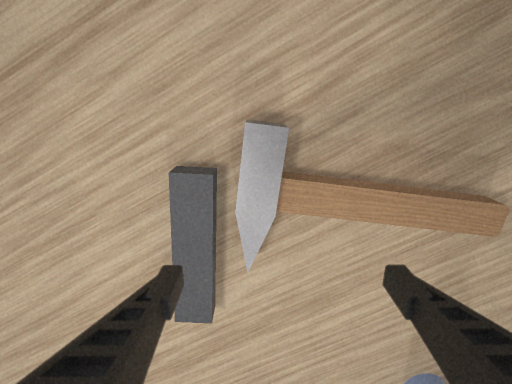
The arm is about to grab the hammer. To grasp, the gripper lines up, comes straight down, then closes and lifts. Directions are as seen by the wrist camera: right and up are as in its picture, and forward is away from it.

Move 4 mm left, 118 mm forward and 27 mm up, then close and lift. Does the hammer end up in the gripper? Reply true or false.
true

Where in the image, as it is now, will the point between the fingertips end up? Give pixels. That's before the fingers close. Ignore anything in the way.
(263, 197)
